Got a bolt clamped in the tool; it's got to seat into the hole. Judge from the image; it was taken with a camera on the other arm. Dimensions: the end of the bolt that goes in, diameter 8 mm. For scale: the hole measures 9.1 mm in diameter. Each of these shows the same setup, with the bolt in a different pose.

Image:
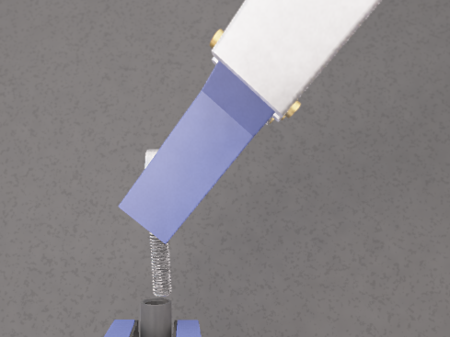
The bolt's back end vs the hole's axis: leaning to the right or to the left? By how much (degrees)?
3 deg left
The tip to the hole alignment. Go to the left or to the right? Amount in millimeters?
3 mm left
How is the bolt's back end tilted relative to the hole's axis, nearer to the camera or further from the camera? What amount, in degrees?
12 deg nearer
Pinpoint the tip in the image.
(162, 293)

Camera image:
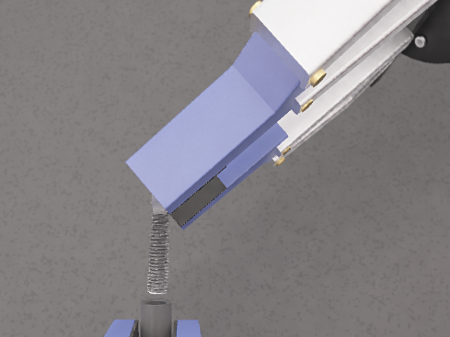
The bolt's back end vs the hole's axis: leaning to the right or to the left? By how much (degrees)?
3 deg right
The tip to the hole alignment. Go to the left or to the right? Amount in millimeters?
1 mm left
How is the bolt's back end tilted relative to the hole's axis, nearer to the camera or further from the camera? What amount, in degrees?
0 deg
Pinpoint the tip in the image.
(157, 292)

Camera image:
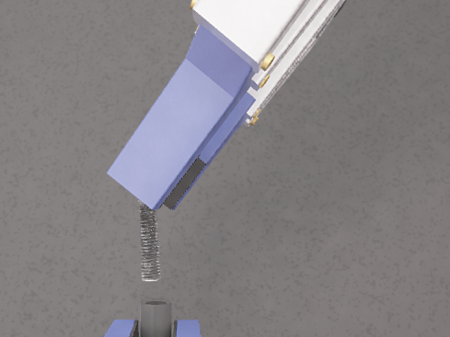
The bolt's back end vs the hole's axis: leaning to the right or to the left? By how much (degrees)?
2 deg left
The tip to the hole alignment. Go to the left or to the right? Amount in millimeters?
2 mm right
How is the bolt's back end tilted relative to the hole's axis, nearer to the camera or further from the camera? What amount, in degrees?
1 deg nearer
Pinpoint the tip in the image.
(151, 279)

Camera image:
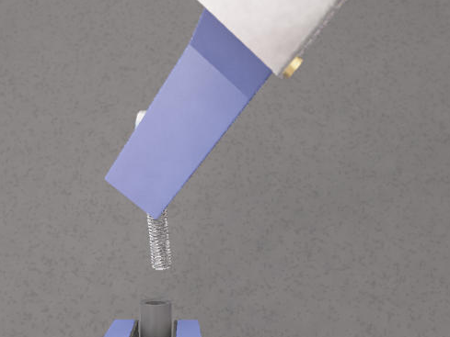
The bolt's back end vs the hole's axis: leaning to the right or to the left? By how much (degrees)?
5 deg left
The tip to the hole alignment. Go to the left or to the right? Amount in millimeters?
3 mm left
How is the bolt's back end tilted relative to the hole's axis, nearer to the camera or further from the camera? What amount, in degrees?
19 deg nearer
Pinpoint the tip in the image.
(161, 265)

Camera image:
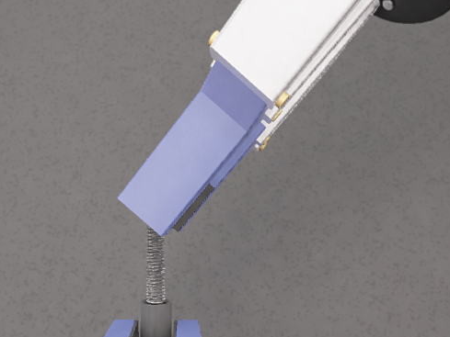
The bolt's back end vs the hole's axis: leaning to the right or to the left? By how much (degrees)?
0 deg
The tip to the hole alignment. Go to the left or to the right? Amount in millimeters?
0 mm
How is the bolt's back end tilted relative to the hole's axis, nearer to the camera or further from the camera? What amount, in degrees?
0 deg
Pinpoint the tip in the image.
(155, 301)

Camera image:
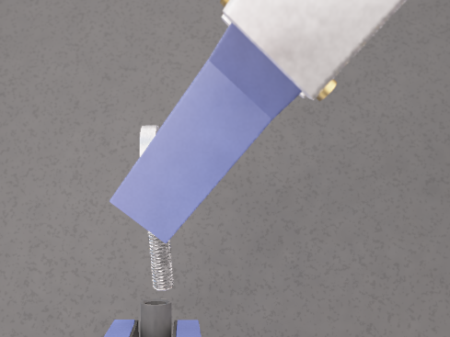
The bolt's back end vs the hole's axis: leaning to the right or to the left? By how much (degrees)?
4 deg left
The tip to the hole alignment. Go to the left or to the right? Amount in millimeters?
3 mm left
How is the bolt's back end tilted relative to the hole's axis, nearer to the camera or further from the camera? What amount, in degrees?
19 deg nearer
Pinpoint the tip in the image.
(163, 286)

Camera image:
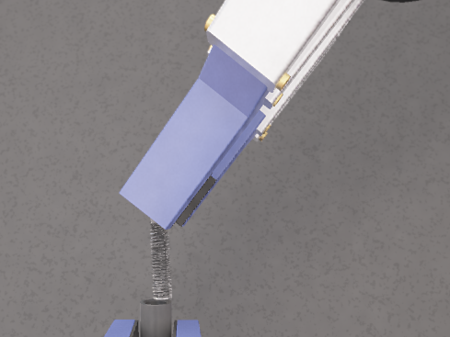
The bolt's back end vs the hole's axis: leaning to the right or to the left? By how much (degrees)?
3 deg left
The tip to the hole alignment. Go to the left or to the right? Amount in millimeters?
3 mm left
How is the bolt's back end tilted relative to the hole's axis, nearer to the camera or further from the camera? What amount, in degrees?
1 deg further
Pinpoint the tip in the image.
(162, 297)

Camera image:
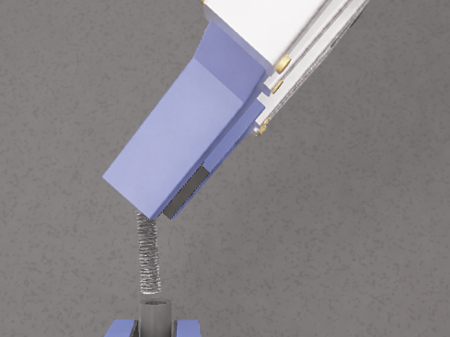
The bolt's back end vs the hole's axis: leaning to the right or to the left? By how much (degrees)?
3 deg left
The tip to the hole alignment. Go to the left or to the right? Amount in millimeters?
2 mm right
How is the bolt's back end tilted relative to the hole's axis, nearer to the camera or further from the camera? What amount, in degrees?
2 deg nearer
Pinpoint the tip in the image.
(151, 291)
